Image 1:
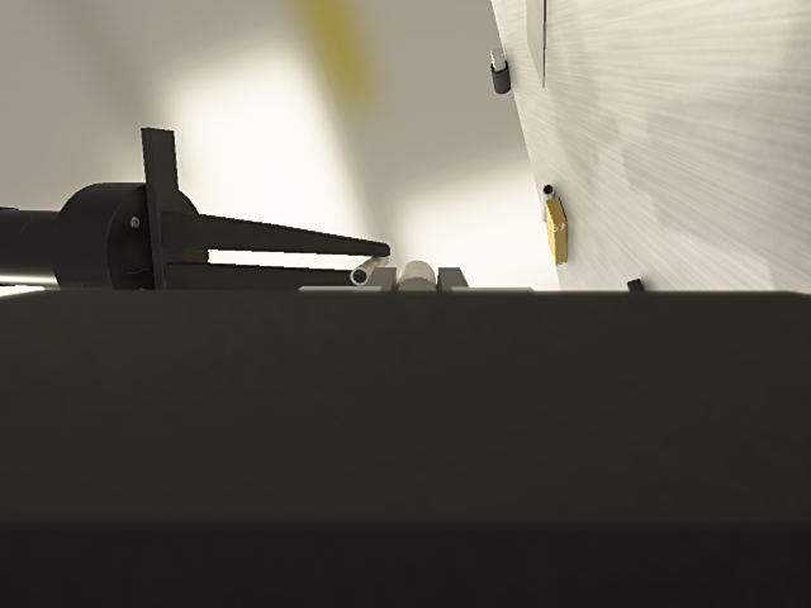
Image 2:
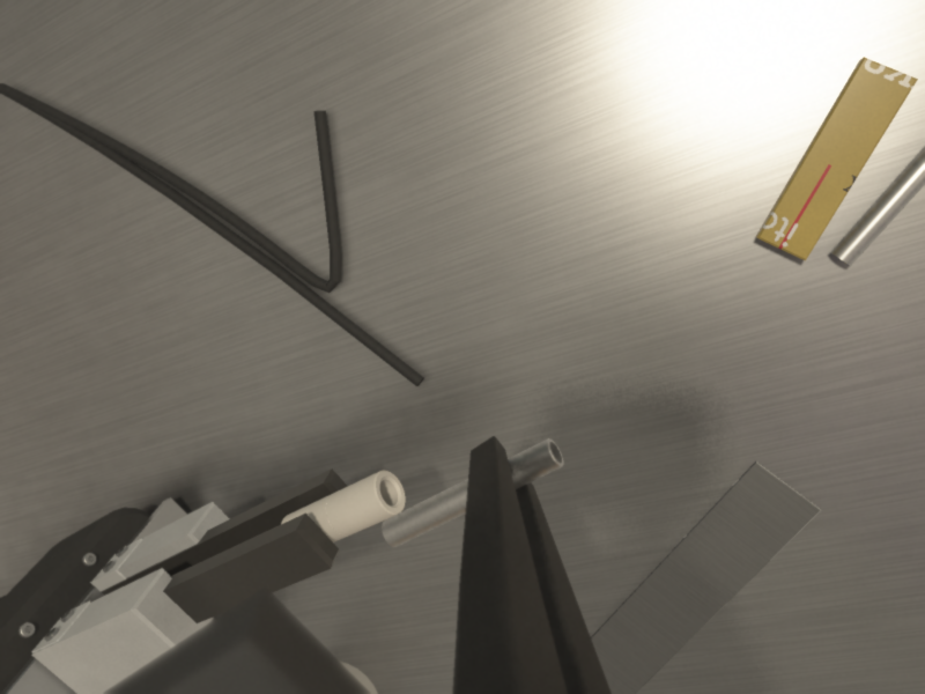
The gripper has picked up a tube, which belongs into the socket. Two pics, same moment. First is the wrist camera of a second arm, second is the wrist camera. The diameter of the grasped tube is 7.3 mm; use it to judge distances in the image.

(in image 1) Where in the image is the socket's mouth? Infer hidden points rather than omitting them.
(417, 278)
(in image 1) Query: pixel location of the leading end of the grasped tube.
(359, 276)
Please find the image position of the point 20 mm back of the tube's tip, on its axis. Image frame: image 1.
(369, 268)
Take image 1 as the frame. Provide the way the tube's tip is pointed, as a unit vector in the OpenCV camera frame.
[-0.11, 0.21, -0.97]
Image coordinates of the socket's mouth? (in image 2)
(390, 491)
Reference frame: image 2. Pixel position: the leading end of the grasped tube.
(390, 533)
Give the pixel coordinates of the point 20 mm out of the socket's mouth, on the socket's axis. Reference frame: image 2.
(444, 467)
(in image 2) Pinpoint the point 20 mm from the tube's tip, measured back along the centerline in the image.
(453, 502)
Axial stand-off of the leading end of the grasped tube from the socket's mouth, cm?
0.97 cm
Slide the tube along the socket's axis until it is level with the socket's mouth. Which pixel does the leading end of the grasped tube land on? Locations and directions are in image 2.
(363, 545)
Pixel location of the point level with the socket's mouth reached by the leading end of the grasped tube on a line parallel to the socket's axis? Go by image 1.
(357, 280)
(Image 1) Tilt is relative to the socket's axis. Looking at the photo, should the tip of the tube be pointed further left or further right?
It should be pointed further right.
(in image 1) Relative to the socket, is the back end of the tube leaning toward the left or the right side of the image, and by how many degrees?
Toward the right side, 6 degrees
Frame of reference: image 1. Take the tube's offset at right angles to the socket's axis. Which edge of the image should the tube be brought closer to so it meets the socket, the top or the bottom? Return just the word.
top
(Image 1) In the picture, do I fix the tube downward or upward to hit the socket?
Fix it upward in the picture.
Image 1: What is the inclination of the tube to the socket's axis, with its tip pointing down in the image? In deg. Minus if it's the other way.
0
